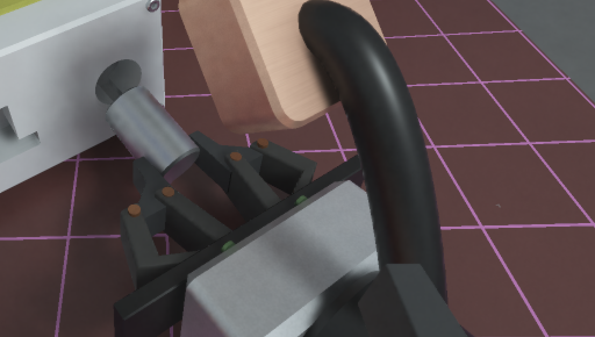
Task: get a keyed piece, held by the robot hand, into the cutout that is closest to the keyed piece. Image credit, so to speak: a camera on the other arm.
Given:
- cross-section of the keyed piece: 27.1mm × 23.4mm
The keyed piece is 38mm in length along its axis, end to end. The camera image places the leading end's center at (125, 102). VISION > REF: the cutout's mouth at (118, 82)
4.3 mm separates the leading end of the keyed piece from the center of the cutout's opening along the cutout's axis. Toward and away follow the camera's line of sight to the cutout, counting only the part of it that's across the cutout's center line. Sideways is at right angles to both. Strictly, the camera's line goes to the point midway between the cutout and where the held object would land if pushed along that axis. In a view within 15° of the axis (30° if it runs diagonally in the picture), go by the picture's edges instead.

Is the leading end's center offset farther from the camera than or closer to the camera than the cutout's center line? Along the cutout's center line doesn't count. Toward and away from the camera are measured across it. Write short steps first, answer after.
Leading end at (125, 102), cutout at (118, 82)
Gap along the axis ≈ 4.3 mm
Pushed straight in, it lands at (120, 97)
Its miss has a component of 12.0 px farther from the camera
Scale that way ≈ 1.49 px/mm
Offset = 12.0 / 1.49 = 8.1 mm
So: Farther

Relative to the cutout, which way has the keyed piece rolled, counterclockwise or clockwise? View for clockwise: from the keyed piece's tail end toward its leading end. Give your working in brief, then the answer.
Across its leading end, its midline runs from (107, 109) to (141, 96)
Matched to the cutout, that would run from (106, 114) to (143, 92)
So it's rolled about 19° clockwise
So: Clockwise

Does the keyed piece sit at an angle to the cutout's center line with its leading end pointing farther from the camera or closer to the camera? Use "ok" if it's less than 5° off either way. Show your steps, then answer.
Leading end at (125, 102)
30 mm back along its center line: (167, 153)
If it were straight, that would be at (162, 144)
The difference has a component of 11.9 px farther from the camera
At about 1.34 px/mm, that's 11.9 / 1.34 = 8.9 mm
Its tail end leans asin(8.9 / 30) = 17° that way, so its leading end points closer to the camera
So: Closer
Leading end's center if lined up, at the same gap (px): (123, 87)
